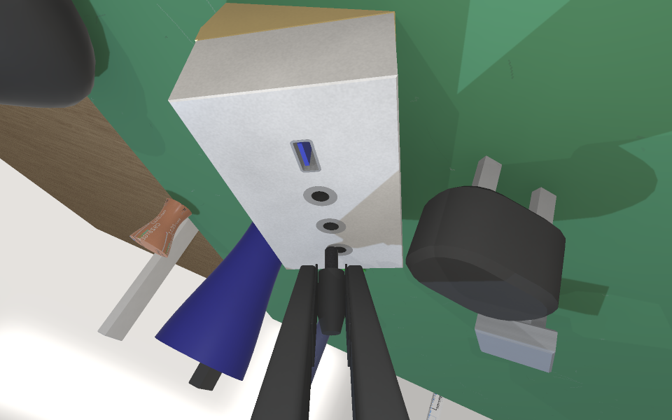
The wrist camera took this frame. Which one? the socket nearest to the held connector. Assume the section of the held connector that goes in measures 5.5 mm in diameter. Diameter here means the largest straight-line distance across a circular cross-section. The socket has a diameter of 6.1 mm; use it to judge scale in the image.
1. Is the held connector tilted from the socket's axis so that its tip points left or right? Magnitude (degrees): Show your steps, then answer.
Tip at (331, 248)
30 mm back along its center line: (331, 320)
If it were straight, that would be at (326, 320)
The difference has a component of 4.9 px right
At about 2.66 px/mm, that's 4.9 / 2.66 = 1.8 mm
Its rear end leans asin(1.8 / 30) = 3° that way, so its tip points left
Answer: 3° left

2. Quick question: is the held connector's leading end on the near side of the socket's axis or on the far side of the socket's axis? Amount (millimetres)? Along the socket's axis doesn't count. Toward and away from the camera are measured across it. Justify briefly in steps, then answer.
Tip at (331, 248), socket at (339, 249)
Gap along the axis ≈ 0.3 mm
Pushed straight in, it lands at (331, 247)
Its miss has a component of 1.6 px to the near side
Scale that way ≈ 1.05 px/mm
Offset = 1.6 / 1.05 = 1.5 mm
Answer: 1.5 mm to the near side
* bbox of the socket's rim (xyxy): [332, 246, 346, 252]
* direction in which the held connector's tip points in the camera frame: [0.00, -0.84, 0.55]
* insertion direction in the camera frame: [0.06, -0.83, 0.55]
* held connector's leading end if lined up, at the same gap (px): (339, 250)
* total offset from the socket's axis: 3.7 mm
